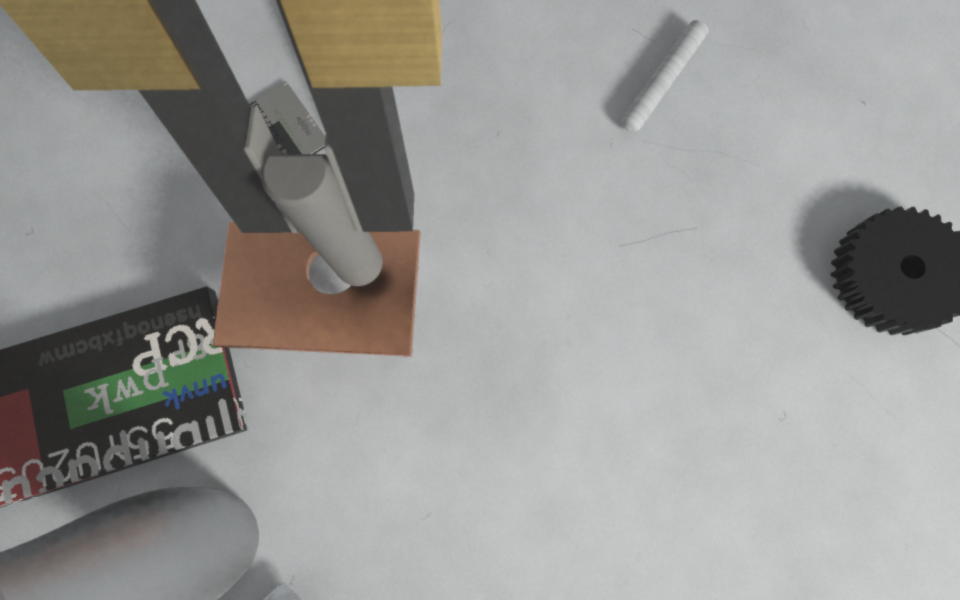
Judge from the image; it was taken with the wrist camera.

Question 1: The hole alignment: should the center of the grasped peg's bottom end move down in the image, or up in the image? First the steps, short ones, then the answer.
Tip at [359, 263], hole at [332, 268]
Gap along the axis ≈ 9.9 mm
Pushed straight in, it lands at [364, 271]
Its miss has a component of 3.0 px down in the image
Scale that way ≈ 2.97 px/mm
Offset = 3.0 / 2.97 = 1.0 mm
Answer: Up

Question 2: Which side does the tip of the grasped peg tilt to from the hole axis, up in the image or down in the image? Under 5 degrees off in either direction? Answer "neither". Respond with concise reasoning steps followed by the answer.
Tip at [359, 263]
50 mm back along its center line: [318, 205]
If it were straight, that would be at [319, 208]
The difference has a component of 3.2 px up in the image
At about 3.95 px/mm, that's 3.2 / 3.95 = 0.8 mm
Its top leans asin(0.8 / 50) = 1° that way, so its tip points down in the image
Answer: neither

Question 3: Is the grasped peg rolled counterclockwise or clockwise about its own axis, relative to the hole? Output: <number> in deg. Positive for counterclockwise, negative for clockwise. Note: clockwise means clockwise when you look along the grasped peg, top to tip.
3
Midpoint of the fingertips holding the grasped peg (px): [329, 214]
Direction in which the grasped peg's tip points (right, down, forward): [0.02, 0.22, 0.98]
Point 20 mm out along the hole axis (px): [316, 251]
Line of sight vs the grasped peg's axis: 20 degrees
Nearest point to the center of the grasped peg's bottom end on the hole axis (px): [324, 260]
